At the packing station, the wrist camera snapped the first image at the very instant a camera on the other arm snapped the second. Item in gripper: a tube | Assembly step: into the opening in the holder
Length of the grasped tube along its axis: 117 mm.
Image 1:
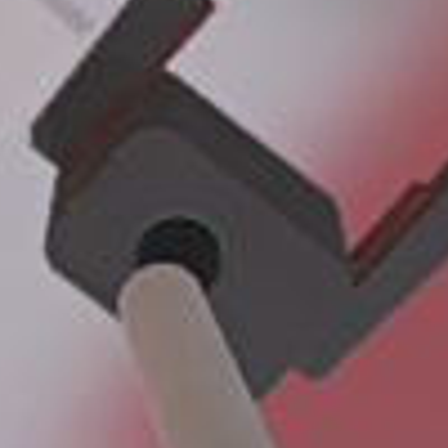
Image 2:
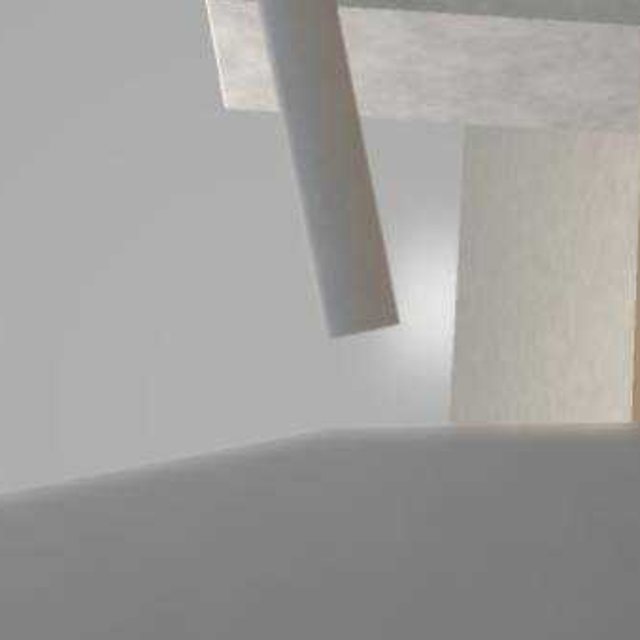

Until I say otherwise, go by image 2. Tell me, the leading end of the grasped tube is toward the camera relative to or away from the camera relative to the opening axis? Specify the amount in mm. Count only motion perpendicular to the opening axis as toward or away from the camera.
1 mm toward
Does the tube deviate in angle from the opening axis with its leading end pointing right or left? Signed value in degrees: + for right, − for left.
4.5
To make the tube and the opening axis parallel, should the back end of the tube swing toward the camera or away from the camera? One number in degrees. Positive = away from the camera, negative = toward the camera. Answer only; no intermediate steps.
8.4
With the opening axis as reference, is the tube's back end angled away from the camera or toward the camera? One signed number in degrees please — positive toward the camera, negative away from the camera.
8.4
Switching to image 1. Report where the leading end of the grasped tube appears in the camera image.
(160, 304)
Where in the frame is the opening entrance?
(178, 258)
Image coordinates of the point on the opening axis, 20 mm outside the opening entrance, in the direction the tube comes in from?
(178, 323)
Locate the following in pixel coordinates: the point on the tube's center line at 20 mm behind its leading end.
(187, 371)
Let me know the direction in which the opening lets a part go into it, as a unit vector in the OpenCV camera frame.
[0.00, -0.24, 0.97]
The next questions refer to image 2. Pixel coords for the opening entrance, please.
(354, 486)
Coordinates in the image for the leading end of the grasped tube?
(362, 332)
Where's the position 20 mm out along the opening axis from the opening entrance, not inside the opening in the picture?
(337, 342)
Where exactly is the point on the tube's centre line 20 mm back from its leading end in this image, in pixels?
(333, 187)
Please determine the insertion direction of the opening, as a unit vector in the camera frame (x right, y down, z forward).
[0.12, 0.99, -0.07]
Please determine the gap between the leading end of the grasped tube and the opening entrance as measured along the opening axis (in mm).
21
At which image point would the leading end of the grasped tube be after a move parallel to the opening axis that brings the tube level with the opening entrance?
(381, 483)
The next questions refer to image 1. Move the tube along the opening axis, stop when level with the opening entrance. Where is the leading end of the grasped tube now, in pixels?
(162, 237)
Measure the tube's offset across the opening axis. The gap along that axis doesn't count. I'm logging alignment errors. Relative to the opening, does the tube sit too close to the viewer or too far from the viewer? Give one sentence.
It sits too close to the viewer.
